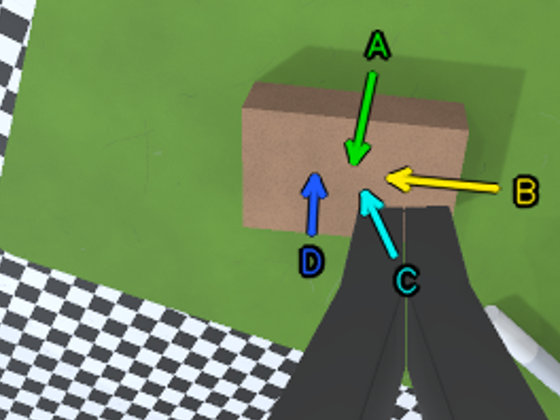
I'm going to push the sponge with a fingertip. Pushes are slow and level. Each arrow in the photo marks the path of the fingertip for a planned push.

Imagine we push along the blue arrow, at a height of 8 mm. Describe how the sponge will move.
It slides, and turns clockwise by about 15° (seen from above).
